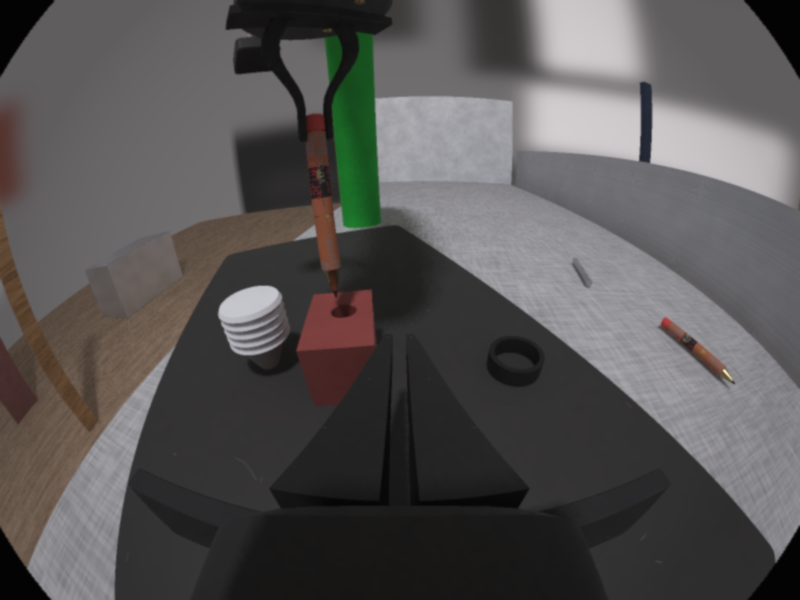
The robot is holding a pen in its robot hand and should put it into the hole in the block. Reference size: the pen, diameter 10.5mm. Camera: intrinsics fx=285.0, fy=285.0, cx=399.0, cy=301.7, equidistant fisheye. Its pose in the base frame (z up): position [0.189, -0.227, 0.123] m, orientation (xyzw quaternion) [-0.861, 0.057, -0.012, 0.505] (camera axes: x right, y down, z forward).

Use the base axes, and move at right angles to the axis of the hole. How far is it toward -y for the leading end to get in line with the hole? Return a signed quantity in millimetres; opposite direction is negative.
-1.5
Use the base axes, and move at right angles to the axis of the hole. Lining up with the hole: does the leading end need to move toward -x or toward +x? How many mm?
+x, 2.9 mm
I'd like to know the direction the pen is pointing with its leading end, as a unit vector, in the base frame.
[0.03, -0.13, -0.99]
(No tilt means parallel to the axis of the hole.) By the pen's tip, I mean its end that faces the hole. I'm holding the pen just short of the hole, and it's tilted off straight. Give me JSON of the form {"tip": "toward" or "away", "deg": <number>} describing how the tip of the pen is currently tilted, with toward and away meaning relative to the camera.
{"tip": "toward", "deg": 8}
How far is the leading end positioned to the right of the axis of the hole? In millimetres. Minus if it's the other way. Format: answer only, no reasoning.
-3.1
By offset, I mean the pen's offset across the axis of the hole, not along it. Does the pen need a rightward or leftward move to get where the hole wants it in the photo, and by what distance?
Rightward, 3.1 mm
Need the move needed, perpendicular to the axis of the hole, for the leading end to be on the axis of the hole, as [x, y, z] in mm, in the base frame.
[2.9, 1.5, 0.0]
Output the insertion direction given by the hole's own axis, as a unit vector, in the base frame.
[0.00, 0.00, -1.00]
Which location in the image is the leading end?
(336, 297)
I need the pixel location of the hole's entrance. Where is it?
(343, 310)
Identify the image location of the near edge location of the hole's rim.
(344, 316)
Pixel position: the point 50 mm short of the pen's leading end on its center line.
(322, 206)
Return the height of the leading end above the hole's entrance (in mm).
9.6 mm
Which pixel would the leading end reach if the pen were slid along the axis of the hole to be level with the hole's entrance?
(338, 311)
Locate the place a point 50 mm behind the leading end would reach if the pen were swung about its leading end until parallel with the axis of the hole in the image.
(323, 207)
